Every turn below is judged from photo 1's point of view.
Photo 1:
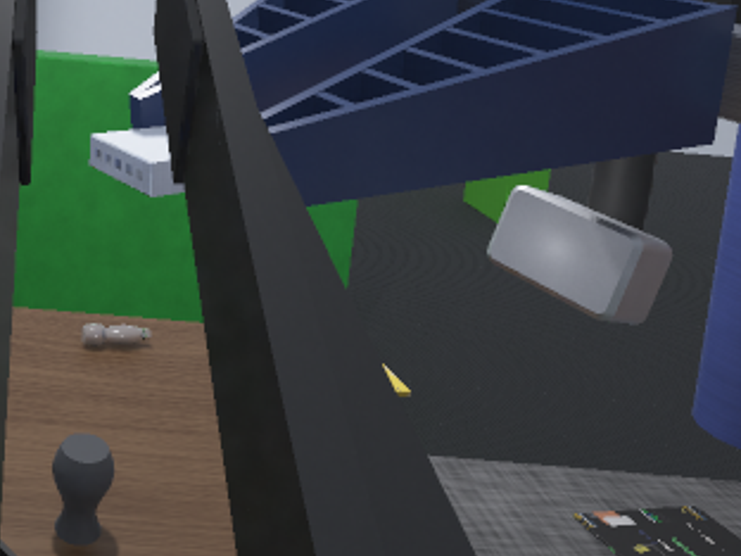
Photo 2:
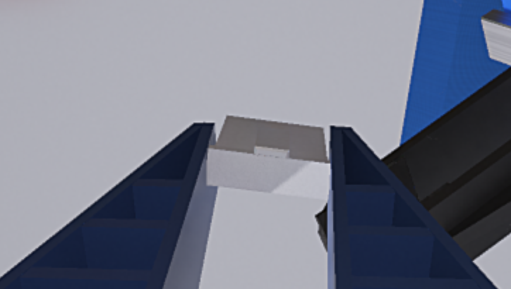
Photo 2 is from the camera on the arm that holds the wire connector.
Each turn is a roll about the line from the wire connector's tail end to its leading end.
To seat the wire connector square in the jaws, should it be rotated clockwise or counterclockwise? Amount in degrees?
clockwise, 6 degrees
